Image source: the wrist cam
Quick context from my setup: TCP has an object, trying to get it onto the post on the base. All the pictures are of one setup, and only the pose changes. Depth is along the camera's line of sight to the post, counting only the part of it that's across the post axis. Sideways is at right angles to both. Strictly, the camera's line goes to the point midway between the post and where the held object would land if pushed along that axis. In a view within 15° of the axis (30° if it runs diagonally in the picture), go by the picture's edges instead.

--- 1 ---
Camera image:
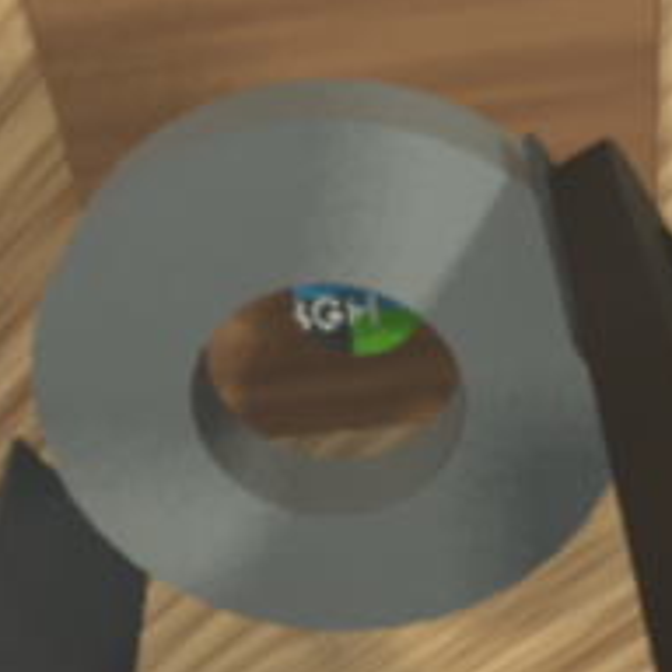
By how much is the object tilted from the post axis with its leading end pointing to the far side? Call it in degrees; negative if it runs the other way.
5.0

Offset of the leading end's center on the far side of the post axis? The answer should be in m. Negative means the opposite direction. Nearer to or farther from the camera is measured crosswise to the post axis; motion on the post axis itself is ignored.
0.0010

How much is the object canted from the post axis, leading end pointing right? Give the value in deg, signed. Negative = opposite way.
3.7

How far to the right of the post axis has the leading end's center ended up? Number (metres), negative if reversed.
-0.0023

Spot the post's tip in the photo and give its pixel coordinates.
(359, 301)

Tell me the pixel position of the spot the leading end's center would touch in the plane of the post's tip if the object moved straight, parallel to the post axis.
(334, 310)

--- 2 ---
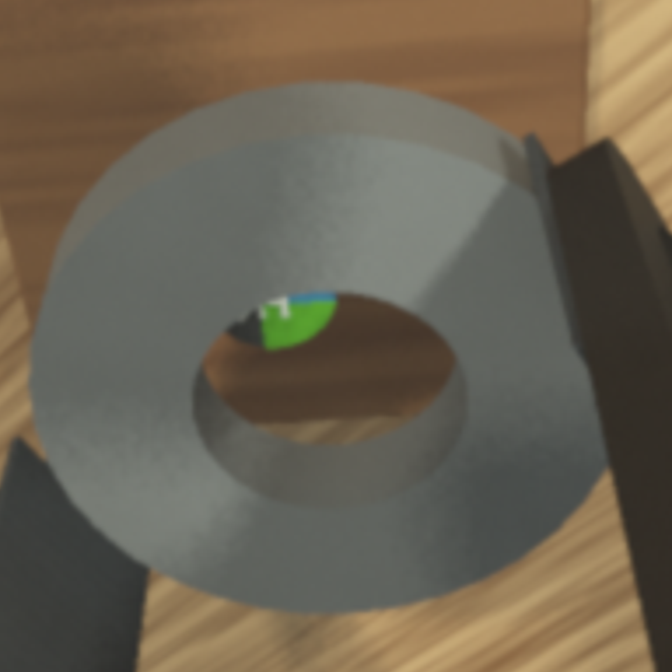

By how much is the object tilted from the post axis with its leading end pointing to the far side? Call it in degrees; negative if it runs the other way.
0.0

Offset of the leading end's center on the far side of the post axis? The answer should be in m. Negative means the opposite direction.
0.0029

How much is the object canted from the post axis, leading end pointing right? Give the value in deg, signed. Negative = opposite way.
0.0

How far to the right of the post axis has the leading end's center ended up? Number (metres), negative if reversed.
0.0054

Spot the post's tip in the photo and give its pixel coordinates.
(269, 293)

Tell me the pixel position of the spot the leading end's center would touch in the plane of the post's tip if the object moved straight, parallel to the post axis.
(328, 321)

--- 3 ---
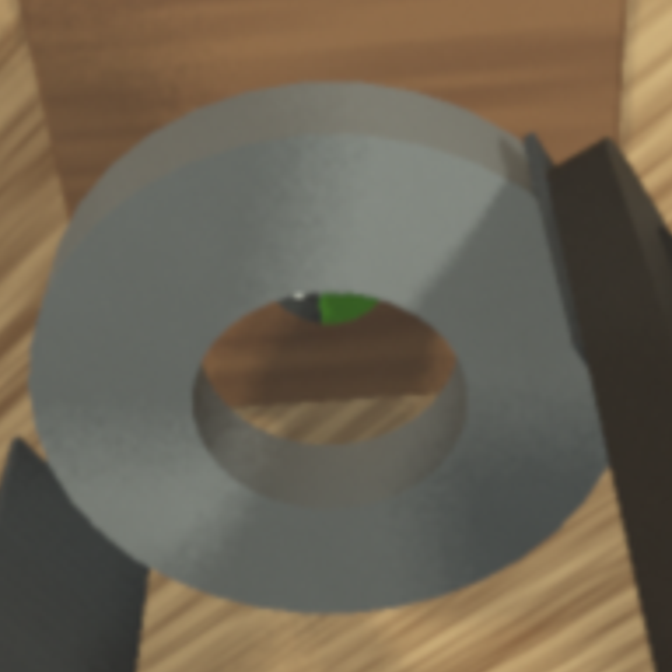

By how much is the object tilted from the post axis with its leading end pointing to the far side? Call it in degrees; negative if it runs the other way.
0.0

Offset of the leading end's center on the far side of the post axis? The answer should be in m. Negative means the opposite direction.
0.0000

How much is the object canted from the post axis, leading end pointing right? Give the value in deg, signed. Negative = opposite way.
0.0

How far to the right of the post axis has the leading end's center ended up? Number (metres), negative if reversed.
0.0000

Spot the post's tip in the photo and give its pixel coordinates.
(328, 271)

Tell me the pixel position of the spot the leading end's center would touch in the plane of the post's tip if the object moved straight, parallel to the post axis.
(328, 271)

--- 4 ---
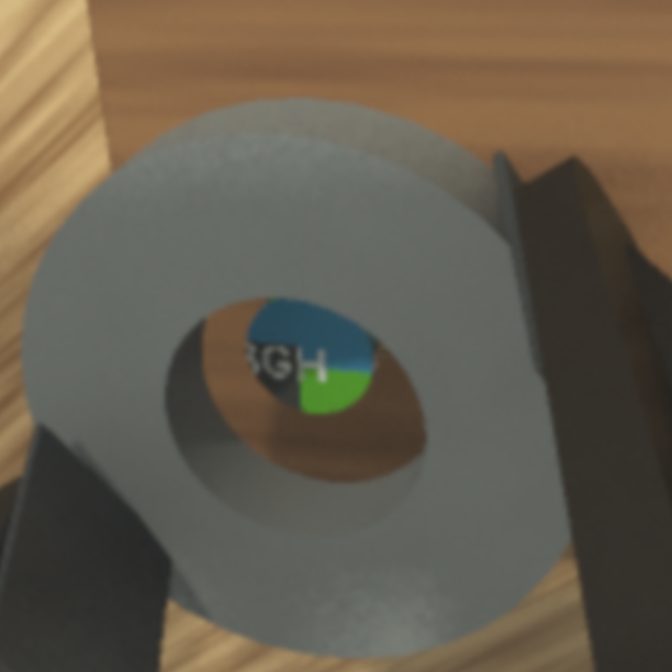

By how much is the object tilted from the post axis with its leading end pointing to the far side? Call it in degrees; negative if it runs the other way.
-0.1

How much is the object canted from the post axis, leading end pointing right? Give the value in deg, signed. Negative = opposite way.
0.1

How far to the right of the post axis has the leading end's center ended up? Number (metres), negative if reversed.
0.0020

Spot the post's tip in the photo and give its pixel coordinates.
(308, 355)

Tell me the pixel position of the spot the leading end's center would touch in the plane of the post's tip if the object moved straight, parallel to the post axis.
(327, 365)

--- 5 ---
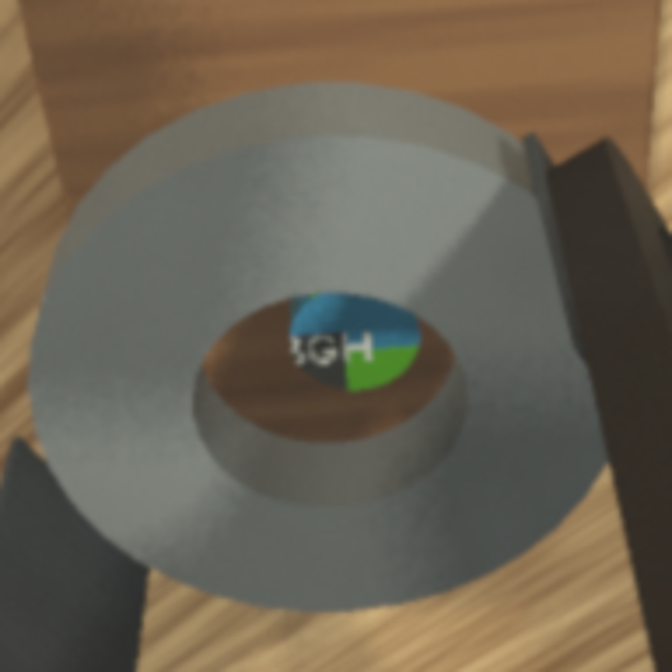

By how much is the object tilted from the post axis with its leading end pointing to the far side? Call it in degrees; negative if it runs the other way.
0.4

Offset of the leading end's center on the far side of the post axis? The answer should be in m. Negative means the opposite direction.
-0.0030

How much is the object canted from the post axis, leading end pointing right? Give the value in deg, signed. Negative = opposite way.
-0.1

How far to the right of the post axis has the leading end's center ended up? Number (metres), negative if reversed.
-0.0025

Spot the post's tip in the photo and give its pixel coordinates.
(354, 338)

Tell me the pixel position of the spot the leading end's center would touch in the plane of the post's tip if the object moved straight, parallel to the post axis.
(327, 313)

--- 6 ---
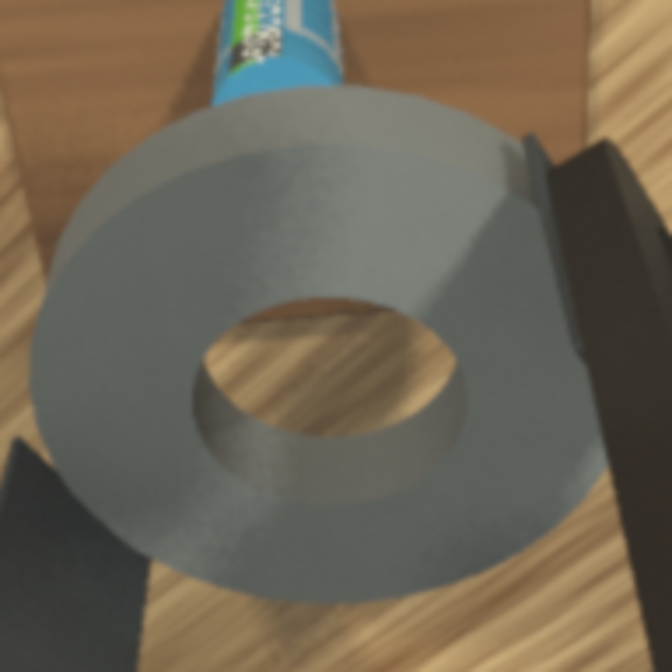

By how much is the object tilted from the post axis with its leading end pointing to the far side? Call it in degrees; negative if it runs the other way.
-6.3

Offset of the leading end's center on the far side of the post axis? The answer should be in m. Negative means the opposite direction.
0.0161

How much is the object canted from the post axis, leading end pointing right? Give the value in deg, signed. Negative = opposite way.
1.8

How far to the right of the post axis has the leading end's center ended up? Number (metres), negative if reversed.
0.0041

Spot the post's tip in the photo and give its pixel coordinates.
(278, 124)

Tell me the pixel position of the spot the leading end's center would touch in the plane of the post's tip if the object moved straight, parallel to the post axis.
(327, 281)

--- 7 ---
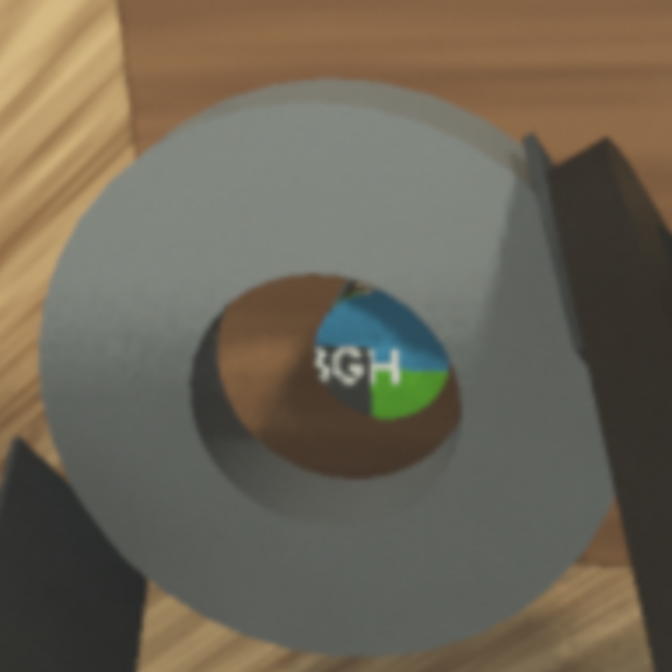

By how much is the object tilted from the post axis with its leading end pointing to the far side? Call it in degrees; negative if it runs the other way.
-0.1

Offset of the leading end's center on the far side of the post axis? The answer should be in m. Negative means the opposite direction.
0.0021

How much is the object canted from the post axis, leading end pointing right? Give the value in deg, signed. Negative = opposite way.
0.0

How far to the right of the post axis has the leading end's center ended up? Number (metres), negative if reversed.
-0.0028

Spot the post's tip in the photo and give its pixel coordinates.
(381, 356)

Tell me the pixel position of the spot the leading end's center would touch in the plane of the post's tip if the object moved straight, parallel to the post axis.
(343, 363)

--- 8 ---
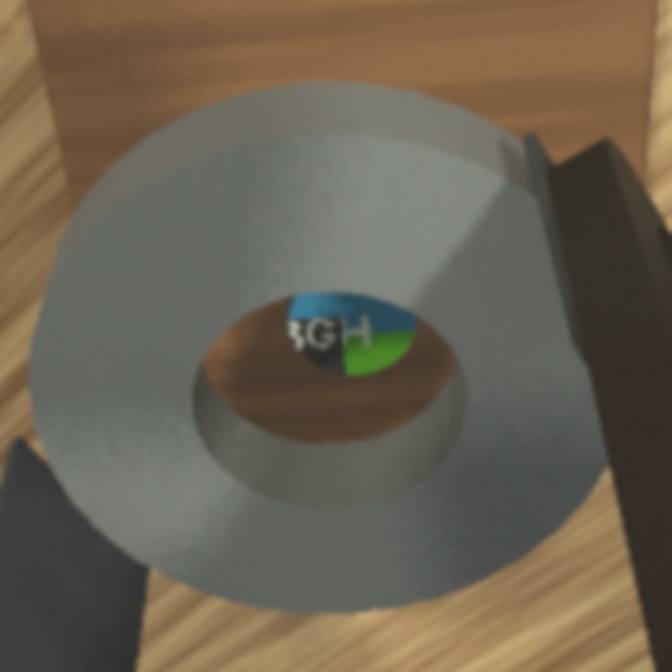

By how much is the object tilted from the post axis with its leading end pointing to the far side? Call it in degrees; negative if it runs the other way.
0.0

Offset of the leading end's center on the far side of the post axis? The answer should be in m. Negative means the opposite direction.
-0.0025

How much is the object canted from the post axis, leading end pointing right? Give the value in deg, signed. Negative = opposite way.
0.0

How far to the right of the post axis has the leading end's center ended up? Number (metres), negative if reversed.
-0.0023

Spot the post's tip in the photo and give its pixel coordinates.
(353, 323)

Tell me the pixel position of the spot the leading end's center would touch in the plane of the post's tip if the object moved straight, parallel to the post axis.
(328, 302)
